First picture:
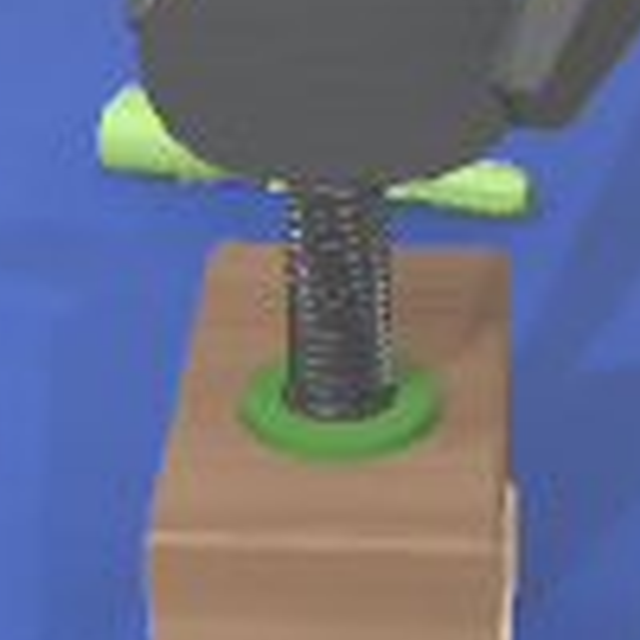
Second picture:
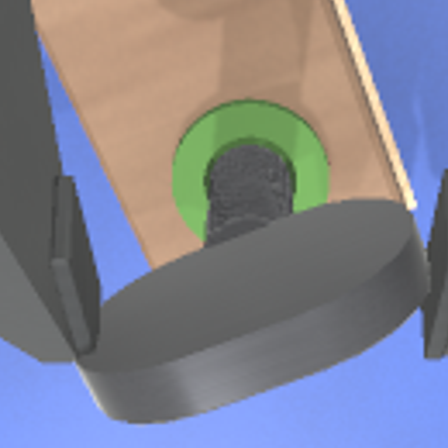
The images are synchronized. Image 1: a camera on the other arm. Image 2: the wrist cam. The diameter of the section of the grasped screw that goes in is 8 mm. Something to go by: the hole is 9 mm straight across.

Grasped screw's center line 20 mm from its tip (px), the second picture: (250, 263)
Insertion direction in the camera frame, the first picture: [-0.02, 0.84, 0.54]
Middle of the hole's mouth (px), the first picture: (339, 392)
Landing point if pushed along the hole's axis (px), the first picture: (339, 392)
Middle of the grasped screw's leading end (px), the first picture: (339, 391)
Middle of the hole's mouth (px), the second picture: (250, 182)
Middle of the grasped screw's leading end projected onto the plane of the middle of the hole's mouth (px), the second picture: (250, 182)

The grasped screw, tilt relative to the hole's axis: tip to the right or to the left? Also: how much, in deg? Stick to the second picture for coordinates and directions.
0°
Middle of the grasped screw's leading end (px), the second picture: (250, 182)

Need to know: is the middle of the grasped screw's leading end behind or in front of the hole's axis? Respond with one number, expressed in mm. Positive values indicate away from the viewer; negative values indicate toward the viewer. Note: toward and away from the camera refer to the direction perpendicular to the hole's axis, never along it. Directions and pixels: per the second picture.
0
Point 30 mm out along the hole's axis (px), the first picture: (334, 35)
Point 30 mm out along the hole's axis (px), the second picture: (250, 314)
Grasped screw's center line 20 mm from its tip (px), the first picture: (336, 158)
